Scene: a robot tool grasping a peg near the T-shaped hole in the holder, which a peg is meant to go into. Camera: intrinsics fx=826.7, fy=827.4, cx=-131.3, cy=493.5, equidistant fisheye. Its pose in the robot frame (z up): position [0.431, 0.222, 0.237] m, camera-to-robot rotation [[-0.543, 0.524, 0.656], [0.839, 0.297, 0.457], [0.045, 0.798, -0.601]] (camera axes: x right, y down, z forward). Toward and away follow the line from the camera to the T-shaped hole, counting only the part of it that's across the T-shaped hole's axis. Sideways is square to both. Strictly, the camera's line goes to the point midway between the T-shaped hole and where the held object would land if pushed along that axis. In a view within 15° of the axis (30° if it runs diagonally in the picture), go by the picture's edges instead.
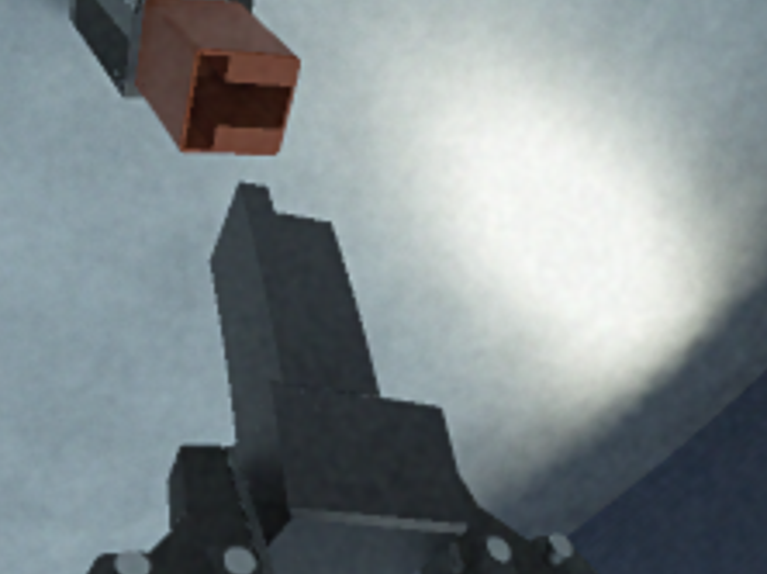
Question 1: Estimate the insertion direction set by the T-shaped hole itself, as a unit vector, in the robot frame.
[0.00, 0.00, -1.00]

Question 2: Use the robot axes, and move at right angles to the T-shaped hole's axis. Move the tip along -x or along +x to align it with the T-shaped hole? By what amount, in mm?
-x, 11.5 mm

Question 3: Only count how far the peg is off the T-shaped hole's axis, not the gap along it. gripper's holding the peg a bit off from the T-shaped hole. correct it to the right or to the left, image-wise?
to the right

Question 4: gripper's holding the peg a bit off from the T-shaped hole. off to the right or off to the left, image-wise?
to the left

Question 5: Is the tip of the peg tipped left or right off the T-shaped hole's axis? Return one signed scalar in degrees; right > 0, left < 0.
13

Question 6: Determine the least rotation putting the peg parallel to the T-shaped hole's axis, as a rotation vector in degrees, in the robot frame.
[-3, -13, 0]

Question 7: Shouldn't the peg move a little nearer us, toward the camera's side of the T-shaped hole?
Yes

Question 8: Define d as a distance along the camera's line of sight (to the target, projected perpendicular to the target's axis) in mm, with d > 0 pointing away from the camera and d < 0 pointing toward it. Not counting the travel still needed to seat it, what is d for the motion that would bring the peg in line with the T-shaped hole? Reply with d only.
-10.0
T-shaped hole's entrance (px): (240,105)
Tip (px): (274,230)
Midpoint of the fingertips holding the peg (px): (313,464)
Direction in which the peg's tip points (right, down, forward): [0.12, -0.88, 0.46]
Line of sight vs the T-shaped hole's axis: 36°
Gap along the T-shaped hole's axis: 26.3 mm
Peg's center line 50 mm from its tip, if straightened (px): (385,421)
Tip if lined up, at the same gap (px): (292,170)
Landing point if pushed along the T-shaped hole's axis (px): (227,161)
